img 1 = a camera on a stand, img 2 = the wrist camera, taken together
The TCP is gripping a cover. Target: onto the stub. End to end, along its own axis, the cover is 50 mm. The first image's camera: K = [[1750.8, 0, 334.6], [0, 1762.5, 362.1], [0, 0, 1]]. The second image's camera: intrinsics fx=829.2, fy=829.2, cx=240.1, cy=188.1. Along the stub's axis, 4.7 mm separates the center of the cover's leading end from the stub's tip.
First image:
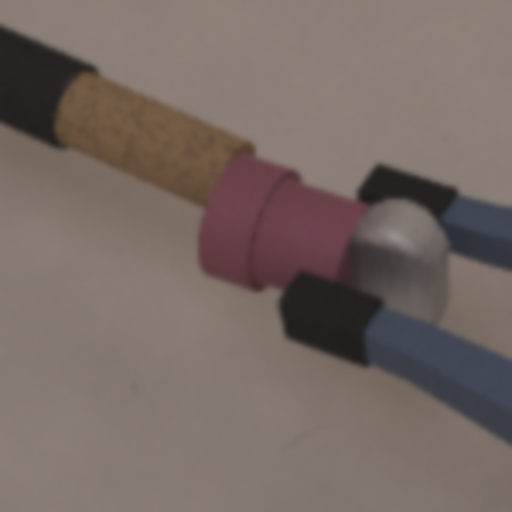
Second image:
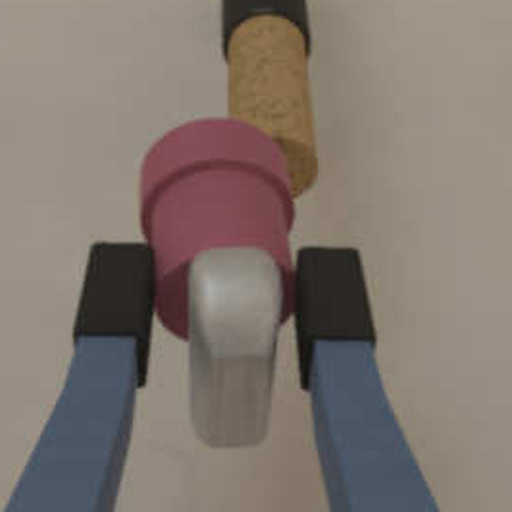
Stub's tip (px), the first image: (235,178)
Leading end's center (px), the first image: (226,214)
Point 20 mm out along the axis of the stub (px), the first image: (314,214)
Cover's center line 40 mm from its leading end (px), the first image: (397,272)
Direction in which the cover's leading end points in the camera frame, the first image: [-0.91, -0.32, 0.27]
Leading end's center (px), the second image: (213,176)
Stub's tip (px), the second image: (272,171)
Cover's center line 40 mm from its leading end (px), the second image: (231,348)
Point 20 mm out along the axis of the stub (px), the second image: (276,248)
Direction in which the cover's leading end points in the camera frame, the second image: [-0.09, -0.66, 0.75]
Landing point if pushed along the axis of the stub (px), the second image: (214,159)
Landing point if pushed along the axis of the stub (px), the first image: (207,206)
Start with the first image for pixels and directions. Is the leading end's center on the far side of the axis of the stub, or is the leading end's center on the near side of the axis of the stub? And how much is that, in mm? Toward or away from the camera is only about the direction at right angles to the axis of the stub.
Near side, 8.7 mm
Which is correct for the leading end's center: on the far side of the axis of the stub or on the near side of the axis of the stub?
Near side
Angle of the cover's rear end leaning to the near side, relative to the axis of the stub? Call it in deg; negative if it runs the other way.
-1
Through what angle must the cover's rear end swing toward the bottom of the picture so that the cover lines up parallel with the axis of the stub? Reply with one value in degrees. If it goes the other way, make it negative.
5
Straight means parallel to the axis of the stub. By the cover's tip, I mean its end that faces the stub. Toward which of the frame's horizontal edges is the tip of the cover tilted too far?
Toward the bottom edge
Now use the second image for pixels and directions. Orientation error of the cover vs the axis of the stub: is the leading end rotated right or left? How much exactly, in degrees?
Left, 5 degrees
